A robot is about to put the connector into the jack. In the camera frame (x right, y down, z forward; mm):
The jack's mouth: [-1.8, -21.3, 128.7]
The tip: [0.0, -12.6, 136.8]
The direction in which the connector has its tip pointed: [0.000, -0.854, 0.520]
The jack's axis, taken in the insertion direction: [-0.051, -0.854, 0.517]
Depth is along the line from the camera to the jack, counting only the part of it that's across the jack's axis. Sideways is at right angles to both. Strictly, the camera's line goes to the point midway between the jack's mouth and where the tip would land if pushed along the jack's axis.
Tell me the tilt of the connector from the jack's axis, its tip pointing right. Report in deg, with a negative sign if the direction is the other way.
3
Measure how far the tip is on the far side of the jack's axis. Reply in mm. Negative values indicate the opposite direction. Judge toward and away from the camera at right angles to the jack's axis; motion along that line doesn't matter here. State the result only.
11.5
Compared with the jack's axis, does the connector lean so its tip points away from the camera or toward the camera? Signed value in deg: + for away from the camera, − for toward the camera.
0
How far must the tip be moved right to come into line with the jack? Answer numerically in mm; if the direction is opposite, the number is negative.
-1.3
